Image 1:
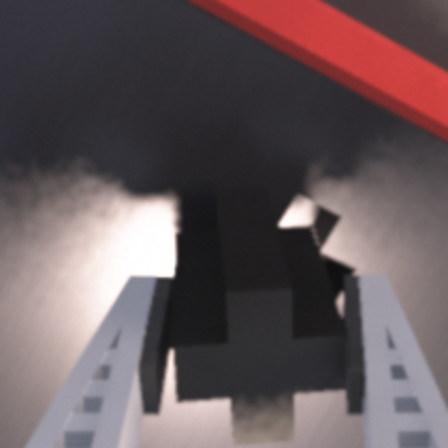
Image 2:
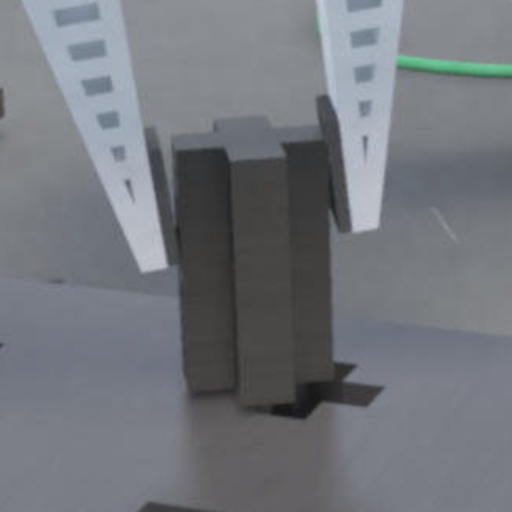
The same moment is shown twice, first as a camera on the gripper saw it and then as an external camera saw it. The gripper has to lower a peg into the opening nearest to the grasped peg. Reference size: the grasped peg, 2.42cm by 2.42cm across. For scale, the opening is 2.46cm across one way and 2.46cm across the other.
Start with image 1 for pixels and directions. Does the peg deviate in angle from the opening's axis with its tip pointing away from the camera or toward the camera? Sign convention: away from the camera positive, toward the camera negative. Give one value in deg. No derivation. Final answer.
0
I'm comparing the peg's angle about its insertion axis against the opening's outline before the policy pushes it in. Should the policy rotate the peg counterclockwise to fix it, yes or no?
No.
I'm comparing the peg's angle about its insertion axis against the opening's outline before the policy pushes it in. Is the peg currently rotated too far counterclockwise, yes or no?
Yes.
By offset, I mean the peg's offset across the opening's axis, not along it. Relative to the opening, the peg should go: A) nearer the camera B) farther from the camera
B
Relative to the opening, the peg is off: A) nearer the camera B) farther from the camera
A
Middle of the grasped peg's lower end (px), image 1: (244, 251)
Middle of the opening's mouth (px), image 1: (286, 261)
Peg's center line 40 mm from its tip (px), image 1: (261, 364)
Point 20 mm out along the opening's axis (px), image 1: (298, 311)
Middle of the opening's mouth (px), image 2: (306, 388)
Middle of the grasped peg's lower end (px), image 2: (258, 376)
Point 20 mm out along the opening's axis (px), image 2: (303, 274)
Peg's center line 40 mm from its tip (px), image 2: (248, 145)
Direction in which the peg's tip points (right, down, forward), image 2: [0.02, 0.95, 0.32]
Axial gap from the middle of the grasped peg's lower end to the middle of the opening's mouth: 2 mm
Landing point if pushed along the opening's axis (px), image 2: (258, 384)
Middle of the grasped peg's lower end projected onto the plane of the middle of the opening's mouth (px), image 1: (243, 247)
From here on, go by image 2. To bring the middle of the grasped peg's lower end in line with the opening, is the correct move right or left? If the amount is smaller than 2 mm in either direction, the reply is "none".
Right
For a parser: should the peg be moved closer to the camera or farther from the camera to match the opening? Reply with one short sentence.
It should be moved closer to the camera.
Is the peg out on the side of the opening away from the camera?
Yes
